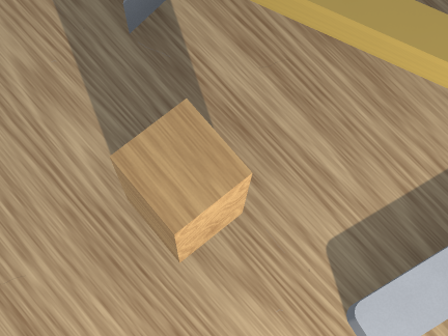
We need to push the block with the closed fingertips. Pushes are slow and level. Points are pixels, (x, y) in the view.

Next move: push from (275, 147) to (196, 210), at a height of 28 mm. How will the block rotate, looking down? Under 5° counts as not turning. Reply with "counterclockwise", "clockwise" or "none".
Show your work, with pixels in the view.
In the view, it goes mostly left.
The center of mass is at (182, 187).
The push's line passes below the center of mass.
Pushing left, below the center of mass, turns it clockwise.
Answer: clockwise
